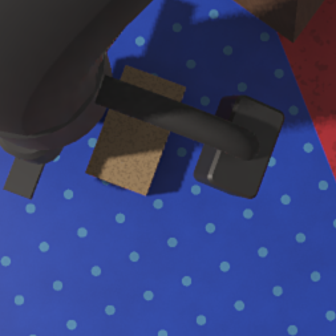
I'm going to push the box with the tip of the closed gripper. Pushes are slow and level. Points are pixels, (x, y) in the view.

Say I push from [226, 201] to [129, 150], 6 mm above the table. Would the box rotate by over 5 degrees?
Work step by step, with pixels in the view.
In the view, it goes mostly left.
The center of mass is at [136, 131].
The push's line passes below the center of mass.
Pushing left, below the center of mass, turns it clockwise.
Answer: Yes
